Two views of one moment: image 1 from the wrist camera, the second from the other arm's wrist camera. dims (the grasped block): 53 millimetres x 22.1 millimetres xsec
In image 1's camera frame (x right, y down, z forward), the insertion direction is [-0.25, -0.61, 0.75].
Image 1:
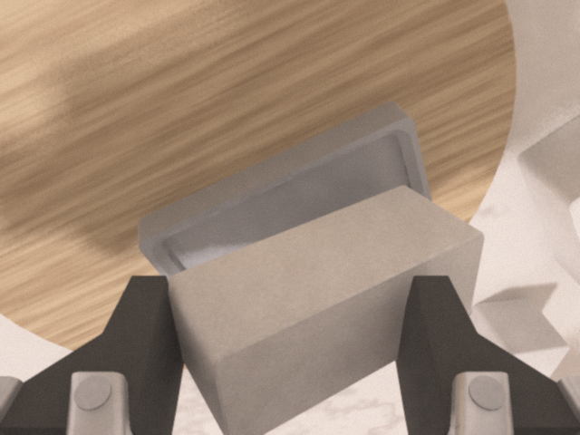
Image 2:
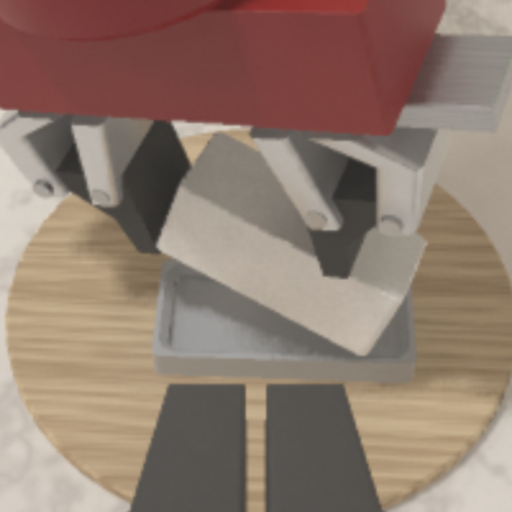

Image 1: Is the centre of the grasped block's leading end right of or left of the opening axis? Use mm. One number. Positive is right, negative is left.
-2.4

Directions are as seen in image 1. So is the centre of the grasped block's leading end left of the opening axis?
Yes

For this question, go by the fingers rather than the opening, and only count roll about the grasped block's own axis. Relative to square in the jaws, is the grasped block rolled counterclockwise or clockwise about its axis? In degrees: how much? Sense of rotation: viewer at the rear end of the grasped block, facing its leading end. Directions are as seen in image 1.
4° counterclockwise

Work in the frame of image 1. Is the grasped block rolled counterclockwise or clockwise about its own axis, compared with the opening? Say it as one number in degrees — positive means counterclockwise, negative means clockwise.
-19

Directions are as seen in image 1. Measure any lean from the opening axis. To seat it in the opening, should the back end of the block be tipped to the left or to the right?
left

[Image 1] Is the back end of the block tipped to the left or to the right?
right

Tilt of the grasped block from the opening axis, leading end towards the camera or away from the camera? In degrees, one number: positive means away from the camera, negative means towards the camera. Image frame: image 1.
1
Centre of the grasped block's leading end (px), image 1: [300, 270]
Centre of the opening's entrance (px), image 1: [296, 229]
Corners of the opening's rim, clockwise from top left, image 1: [157, 247], [400, 134], [420, 212], [207, 310]
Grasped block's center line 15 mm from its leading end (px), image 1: [345, 315]
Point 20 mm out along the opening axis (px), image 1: [324, 296]
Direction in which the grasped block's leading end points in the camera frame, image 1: [-0.51, -0.46, 0.73]
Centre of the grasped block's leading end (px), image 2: [276, 272]
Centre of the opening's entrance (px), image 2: [284, 309]
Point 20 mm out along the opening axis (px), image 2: [287, 252]
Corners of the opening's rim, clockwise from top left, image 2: [174, 269], [396, 276], [401, 352], [166, 344]
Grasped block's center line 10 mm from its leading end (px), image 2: [290, 244]
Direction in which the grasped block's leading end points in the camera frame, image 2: [-0.31, 0.63, 0.72]
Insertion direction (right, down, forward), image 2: [-0.01, 0.67, 0.74]
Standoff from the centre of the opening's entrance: 12.2 mm
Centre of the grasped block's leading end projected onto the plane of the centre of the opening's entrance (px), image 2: [274, 306]
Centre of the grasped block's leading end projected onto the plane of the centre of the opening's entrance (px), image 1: [285, 231]
